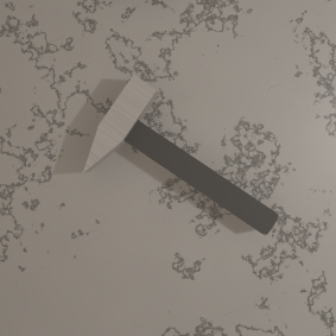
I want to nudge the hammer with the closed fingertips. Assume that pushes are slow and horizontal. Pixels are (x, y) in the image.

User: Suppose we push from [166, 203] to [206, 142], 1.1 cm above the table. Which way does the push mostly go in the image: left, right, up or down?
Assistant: up

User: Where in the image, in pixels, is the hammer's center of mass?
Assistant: [129, 125]

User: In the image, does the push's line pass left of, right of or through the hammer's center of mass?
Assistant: Right of it

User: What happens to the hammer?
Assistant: It slides, and turns counterclockwise by about 40° (seen from above).
